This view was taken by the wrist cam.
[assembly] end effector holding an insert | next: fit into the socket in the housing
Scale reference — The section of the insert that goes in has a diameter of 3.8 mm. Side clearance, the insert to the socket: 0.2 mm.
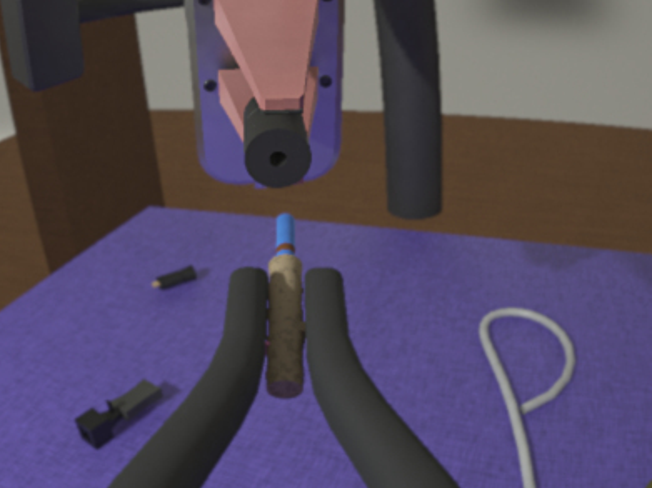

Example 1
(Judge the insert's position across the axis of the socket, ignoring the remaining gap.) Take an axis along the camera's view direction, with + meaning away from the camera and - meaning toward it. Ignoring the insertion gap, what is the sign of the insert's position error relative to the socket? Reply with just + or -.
+
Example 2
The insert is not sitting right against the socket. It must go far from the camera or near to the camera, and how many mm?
Near to the camera, by 5.8 mm.
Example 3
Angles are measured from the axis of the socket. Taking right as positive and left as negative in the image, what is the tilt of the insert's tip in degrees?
5°
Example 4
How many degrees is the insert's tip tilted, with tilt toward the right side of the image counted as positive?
5°
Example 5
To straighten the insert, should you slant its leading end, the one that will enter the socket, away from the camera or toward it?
away
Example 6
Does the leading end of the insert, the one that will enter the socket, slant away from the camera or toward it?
toward
